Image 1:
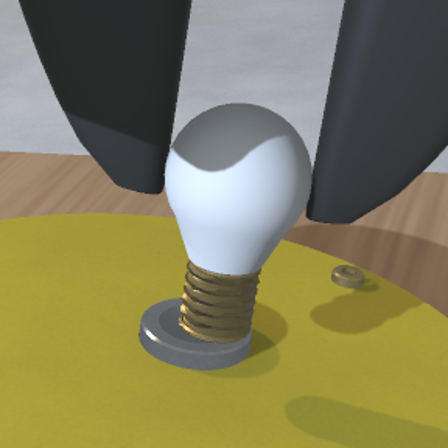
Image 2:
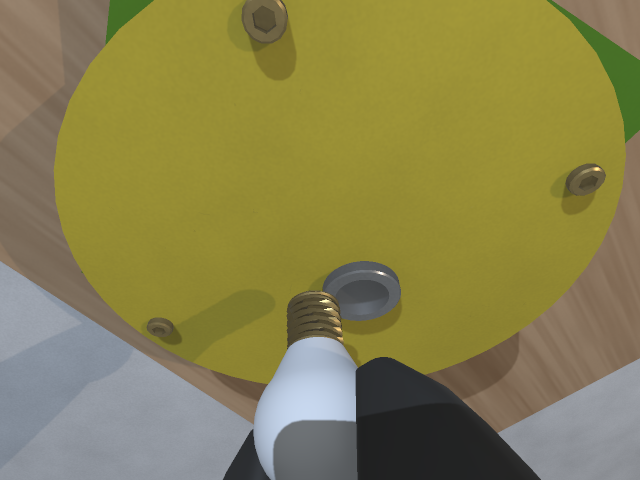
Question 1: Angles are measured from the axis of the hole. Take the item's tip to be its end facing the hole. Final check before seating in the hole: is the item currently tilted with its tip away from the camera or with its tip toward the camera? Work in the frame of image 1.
It is tilted with its tip 2° toward the camera.
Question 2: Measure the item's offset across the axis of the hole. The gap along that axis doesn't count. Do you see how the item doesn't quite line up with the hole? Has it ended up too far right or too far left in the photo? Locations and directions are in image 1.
It's ended up too far right.
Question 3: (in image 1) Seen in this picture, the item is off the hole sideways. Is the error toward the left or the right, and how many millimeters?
Toward the right, 2.9 mm
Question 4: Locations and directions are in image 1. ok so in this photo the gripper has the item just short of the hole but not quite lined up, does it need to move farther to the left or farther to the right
farther to the left
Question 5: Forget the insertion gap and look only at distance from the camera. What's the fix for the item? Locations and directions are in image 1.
Move it away from the camera.
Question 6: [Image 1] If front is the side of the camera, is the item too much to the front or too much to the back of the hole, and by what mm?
Too much to the front, 13.4 mm.
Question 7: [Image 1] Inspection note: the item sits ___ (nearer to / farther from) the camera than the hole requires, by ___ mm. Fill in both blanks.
Nearer to, 13.4 mm
